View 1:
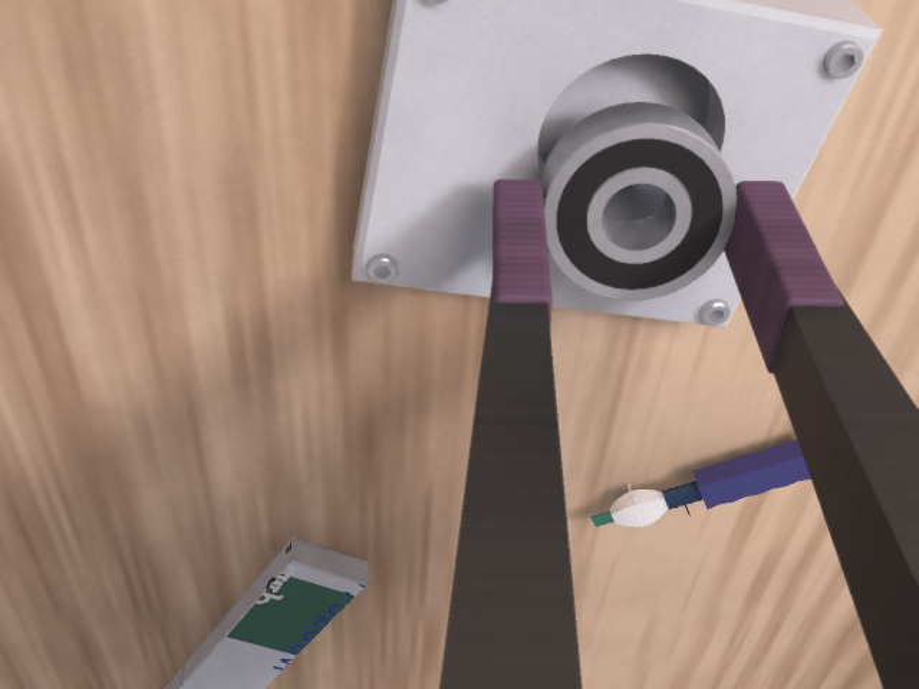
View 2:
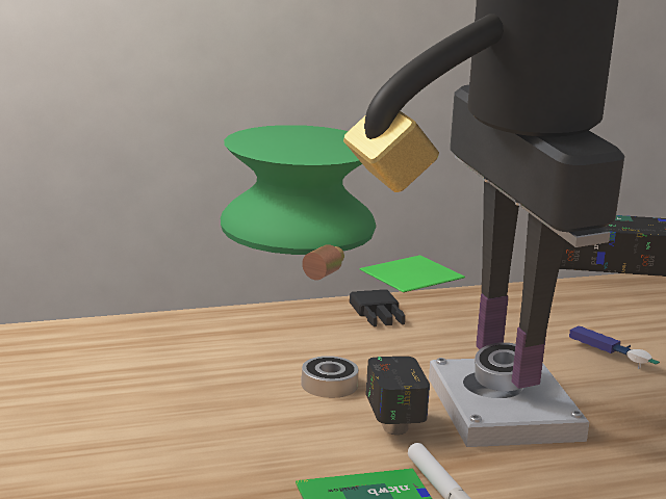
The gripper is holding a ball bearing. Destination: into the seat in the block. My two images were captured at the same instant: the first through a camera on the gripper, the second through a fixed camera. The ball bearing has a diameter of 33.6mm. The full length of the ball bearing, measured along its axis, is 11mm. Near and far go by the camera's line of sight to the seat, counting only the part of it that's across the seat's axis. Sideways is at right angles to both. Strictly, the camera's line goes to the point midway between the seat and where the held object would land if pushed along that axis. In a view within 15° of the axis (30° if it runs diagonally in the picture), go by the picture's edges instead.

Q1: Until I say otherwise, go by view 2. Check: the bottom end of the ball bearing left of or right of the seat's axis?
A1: Right

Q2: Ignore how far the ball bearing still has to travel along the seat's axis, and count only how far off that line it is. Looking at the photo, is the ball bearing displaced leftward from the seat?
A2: No

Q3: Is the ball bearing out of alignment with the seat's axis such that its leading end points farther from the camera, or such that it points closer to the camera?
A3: Farther

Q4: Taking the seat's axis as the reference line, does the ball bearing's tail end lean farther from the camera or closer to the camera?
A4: Closer

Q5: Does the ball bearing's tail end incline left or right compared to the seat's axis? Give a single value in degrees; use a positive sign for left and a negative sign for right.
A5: +5

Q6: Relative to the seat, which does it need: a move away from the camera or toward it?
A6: toward

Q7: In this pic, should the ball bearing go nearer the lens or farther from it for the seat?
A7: Nearer
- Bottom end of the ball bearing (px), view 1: (631, 192)
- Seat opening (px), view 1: (630, 143)
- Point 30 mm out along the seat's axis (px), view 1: (667, 239)
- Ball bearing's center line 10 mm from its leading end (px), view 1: (638, 215)
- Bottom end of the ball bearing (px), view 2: (504, 374)
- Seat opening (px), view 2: (492, 384)
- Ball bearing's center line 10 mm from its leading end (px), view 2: (504, 359)
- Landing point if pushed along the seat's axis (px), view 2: (503, 383)
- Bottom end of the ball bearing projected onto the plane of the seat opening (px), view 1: (625, 175)
